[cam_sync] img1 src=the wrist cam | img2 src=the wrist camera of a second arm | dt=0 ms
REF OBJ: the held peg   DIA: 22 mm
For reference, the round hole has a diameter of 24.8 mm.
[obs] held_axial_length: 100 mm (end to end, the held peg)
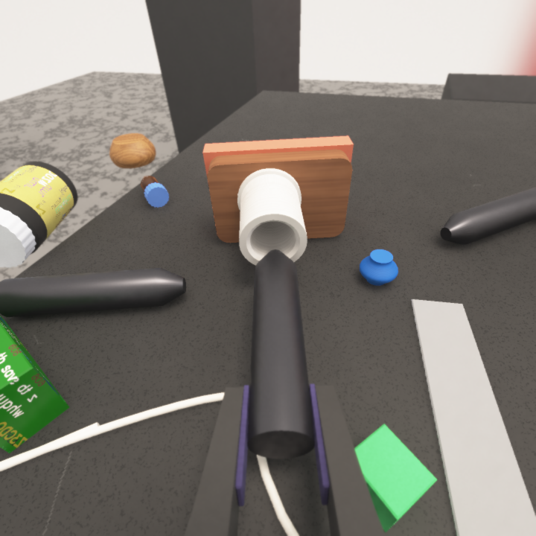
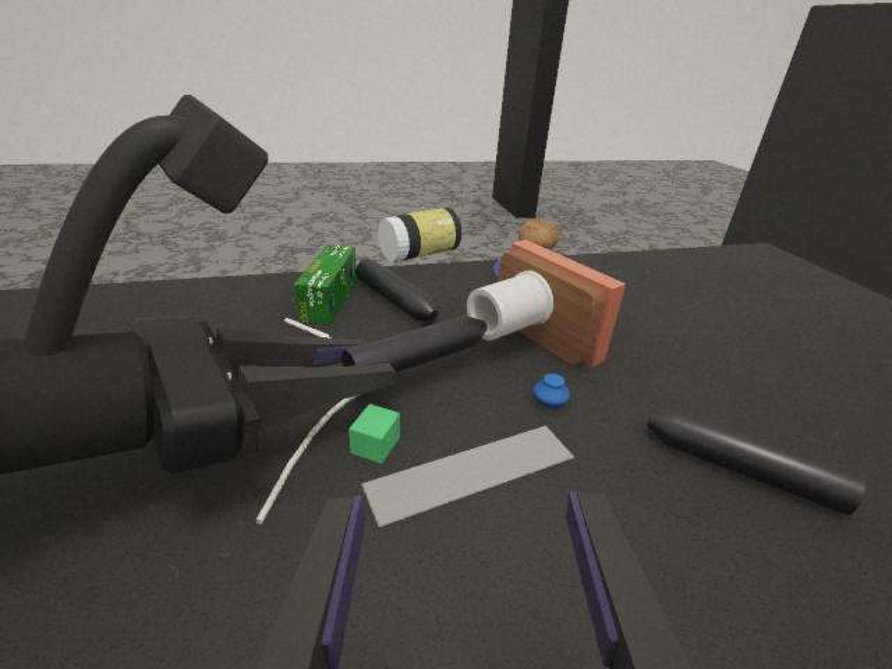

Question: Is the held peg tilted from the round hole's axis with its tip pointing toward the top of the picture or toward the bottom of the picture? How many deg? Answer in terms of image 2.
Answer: down, 2°
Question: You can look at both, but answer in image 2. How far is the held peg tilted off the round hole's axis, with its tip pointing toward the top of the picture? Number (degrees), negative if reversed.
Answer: -2
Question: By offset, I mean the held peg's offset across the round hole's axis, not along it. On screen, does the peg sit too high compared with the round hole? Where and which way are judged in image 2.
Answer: No
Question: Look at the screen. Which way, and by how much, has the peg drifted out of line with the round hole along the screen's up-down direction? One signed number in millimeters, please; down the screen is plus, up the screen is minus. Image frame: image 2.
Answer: +7.3 mm
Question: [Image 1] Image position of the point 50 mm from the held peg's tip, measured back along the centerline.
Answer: (277, 326)
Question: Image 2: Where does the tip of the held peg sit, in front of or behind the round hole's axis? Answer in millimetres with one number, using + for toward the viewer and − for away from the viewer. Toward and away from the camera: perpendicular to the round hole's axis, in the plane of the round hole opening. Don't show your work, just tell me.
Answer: -4.7
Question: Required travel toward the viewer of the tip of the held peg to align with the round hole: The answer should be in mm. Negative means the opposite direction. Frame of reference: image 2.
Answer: 4.7
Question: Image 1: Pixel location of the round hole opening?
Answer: (273, 243)
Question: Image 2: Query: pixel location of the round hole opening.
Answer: (483, 314)
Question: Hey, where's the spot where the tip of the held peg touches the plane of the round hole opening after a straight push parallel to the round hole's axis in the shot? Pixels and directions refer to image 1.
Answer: (275, 255)
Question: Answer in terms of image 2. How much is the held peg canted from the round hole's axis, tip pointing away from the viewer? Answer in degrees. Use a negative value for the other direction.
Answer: -1
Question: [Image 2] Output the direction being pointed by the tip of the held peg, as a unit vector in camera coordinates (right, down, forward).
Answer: [0.81, -0.25, 0.53]
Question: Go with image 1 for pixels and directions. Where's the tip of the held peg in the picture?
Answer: (275, 255)
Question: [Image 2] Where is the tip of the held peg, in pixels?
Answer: (483, 326)
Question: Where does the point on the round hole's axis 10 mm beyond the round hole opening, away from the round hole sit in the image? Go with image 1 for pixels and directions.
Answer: (274, 254)
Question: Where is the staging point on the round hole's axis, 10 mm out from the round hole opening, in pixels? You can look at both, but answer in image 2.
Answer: (472, 318)
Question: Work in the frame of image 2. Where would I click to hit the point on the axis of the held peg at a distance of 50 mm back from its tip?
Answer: (422, 345)
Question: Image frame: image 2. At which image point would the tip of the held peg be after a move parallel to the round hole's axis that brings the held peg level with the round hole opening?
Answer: (483, 326)
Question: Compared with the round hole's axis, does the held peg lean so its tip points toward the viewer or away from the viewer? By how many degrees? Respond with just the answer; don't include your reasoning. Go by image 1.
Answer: away, 1°
